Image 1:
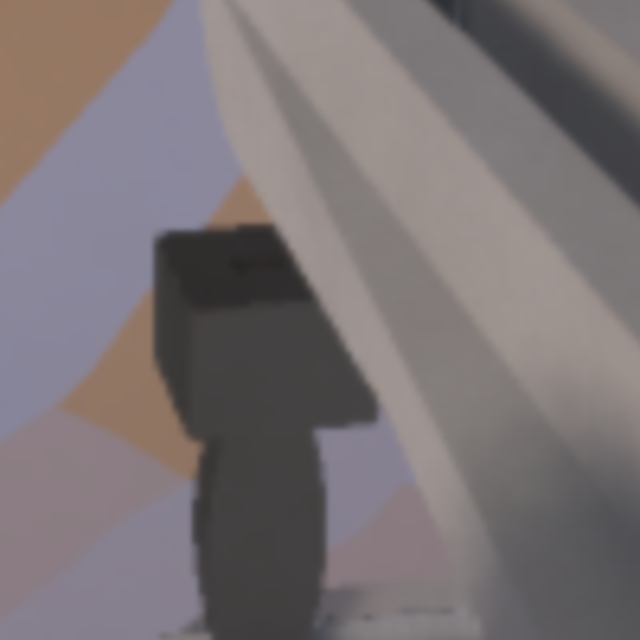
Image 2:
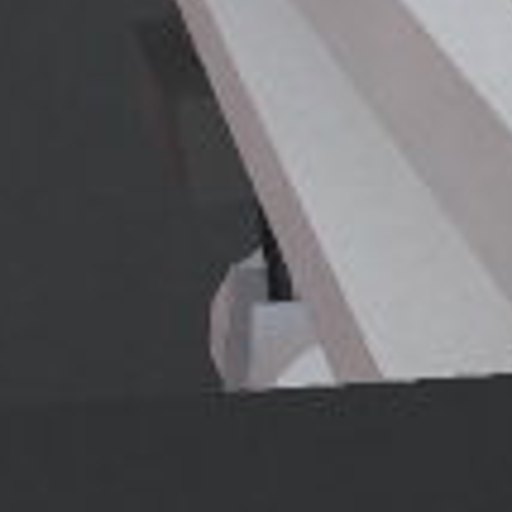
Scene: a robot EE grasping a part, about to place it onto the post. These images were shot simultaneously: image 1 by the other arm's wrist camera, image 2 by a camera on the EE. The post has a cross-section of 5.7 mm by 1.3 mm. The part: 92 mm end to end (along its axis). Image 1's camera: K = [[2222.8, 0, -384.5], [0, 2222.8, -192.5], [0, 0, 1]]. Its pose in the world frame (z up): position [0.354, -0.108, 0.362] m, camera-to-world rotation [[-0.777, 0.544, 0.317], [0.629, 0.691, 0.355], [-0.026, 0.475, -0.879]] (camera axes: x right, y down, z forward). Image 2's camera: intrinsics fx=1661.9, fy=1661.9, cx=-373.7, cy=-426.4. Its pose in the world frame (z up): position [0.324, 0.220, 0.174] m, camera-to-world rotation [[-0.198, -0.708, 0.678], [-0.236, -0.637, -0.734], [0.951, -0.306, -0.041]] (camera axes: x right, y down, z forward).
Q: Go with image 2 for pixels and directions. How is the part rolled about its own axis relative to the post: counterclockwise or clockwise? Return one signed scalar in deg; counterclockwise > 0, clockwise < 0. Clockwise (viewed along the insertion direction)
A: 0
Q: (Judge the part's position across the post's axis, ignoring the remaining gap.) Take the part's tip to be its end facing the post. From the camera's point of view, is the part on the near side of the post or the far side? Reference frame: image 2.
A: The far side.
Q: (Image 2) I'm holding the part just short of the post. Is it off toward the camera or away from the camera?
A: It's off away from the camera.
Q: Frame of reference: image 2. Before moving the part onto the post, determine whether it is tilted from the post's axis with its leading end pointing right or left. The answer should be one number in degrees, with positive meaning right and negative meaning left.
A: 1
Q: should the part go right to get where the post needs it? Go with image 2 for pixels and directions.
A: yes
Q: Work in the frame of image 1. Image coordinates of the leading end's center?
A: x=267, y=262
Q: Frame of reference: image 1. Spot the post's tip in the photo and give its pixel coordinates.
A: x=314, y=211
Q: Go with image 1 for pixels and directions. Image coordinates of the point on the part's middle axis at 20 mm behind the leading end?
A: x=261, y=450
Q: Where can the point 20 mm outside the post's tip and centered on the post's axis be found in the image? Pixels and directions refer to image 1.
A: x=308, y=409
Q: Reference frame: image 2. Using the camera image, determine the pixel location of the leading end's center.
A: x=218, y=153
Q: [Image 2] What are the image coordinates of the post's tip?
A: x=271, y=218
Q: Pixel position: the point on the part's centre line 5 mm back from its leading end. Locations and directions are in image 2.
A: x=212, y=115
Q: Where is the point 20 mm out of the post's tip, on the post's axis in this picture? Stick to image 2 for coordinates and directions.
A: x=252, y=63
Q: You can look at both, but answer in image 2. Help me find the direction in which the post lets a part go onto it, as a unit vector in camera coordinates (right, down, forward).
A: [0.20, 0.95, 0.24]
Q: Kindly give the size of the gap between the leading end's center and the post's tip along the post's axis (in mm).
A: 8
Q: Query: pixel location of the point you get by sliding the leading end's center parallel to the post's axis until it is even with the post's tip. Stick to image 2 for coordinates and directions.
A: x=225, y=210
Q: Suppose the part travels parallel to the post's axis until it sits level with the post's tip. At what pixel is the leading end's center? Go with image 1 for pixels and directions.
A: x=269, y=186
